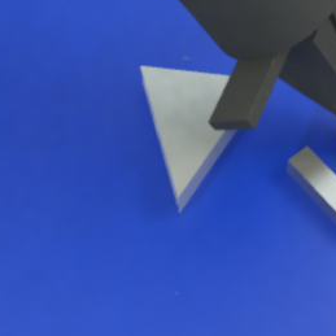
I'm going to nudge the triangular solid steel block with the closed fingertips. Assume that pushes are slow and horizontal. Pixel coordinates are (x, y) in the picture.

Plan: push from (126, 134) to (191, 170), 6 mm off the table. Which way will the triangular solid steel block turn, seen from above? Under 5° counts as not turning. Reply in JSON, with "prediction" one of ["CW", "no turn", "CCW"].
{"prediction": "CCW"}
